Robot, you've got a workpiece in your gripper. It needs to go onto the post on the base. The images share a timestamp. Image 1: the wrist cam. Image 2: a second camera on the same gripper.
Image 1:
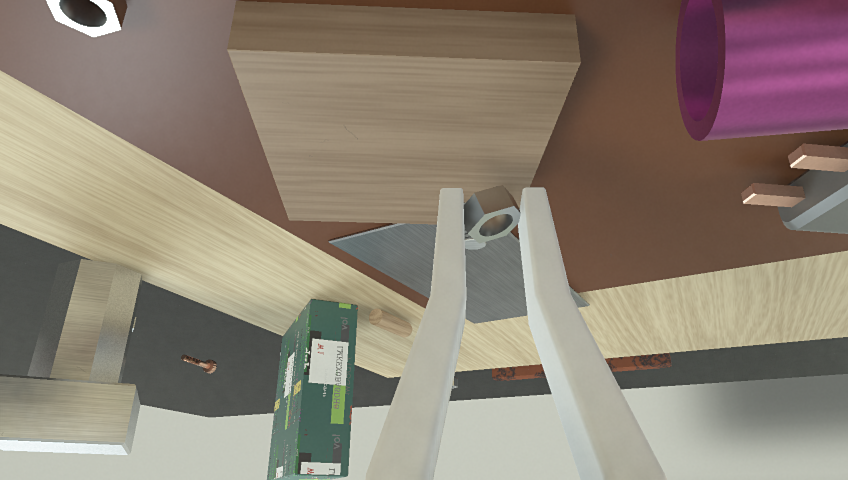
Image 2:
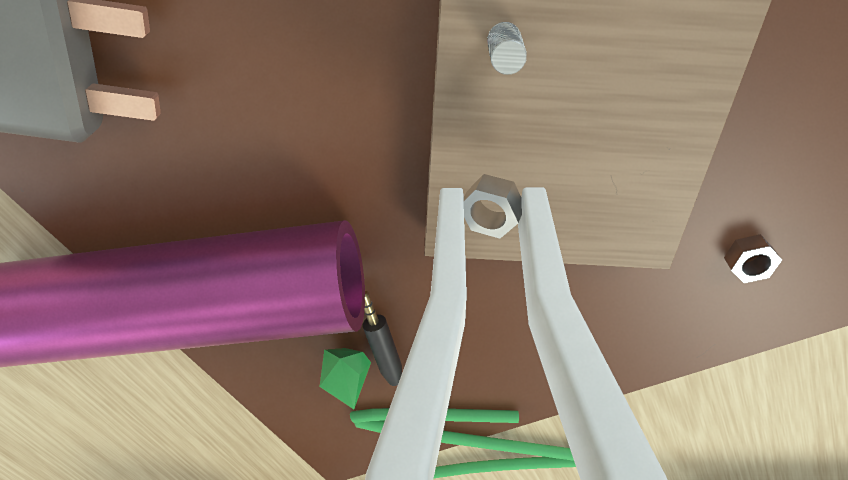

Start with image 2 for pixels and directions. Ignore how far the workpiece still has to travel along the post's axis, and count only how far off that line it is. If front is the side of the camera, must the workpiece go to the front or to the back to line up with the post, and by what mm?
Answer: To the front, 32.3 mm.
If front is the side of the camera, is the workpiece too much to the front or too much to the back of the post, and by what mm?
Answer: Too much to the back, 32.3 mm.
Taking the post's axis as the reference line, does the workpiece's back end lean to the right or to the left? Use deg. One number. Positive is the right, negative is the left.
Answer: -21
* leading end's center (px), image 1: [485, 203]
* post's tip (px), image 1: [473, 244]
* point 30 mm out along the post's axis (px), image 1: [475, 343]
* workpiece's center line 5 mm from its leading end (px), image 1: [493, 219]
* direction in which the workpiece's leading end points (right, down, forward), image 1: [-0.34, -0.80, 0.49]
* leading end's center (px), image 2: [496, 197]
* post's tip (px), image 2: [508, 57]
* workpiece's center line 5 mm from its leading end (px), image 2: [490, 210]
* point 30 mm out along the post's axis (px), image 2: [524, 117]
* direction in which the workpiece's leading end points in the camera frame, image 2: [0.37, -0.64, 0.67]
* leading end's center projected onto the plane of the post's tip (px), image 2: [495, 189]
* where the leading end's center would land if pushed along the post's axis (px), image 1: [484, 190]
